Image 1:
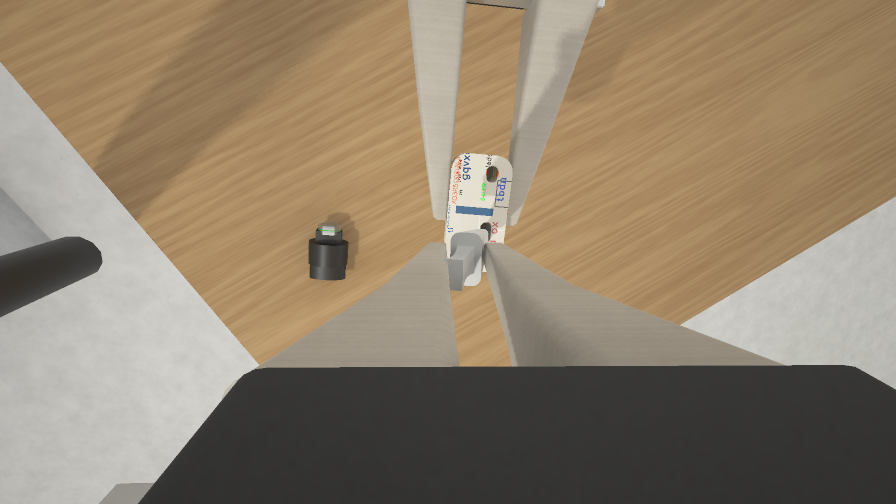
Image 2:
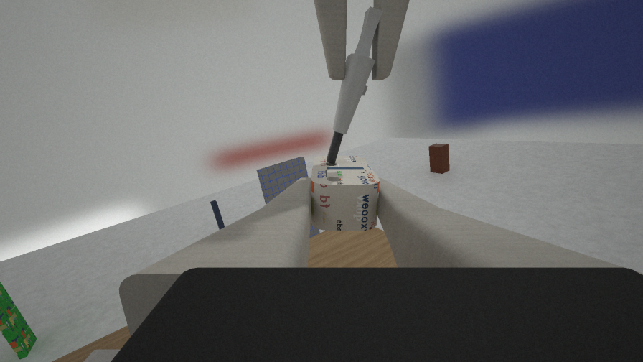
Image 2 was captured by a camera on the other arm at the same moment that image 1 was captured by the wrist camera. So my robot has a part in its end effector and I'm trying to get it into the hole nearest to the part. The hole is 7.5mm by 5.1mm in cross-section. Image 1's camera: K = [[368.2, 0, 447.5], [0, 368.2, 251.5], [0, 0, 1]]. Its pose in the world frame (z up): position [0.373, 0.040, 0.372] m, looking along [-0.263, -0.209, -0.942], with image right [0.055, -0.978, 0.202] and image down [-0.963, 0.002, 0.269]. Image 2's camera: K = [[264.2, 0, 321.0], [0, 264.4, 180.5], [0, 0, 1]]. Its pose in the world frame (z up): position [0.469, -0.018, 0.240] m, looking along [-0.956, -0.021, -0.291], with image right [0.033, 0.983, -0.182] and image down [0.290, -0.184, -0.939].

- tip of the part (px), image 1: (486, 234)
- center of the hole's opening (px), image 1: (485, 230)
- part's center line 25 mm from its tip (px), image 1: (477, 245)
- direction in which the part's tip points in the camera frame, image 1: [0.24, -0.22, 0.95]
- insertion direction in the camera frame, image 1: [-0.02, -0.26, 0.96]
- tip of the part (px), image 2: (330, 161)
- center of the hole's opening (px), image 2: (331, 164)
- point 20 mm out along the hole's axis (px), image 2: (331, 123)
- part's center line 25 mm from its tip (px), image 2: (344, 113)
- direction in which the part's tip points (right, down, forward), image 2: [-0.26, 0.92, 0.30]
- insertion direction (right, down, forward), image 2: [0.00, 0.96, 0.29]
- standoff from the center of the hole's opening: 0.7 mm
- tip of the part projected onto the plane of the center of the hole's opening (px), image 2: (330, 163)
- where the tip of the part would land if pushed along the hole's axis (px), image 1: (485, 234)
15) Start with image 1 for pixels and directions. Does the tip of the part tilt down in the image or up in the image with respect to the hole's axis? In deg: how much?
down, 2.4°
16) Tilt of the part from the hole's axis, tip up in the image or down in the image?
down
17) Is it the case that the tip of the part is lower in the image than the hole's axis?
yes
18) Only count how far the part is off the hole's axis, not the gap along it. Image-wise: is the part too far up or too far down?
Too far down
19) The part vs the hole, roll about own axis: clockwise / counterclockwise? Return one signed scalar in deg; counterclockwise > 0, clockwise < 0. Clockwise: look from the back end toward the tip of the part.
4.5
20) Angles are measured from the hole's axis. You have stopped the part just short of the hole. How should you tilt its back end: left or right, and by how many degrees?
Right, 15.0°
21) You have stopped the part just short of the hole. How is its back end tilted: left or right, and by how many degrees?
Left, 15.0°
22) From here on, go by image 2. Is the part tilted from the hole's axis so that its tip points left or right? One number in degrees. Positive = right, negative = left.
-15.2
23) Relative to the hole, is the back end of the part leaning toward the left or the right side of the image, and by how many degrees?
Toward the right side, 15.2 degrees
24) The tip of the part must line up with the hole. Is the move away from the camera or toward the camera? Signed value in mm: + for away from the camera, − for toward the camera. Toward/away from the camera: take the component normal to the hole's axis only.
-2.0
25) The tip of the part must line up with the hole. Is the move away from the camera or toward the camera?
toward
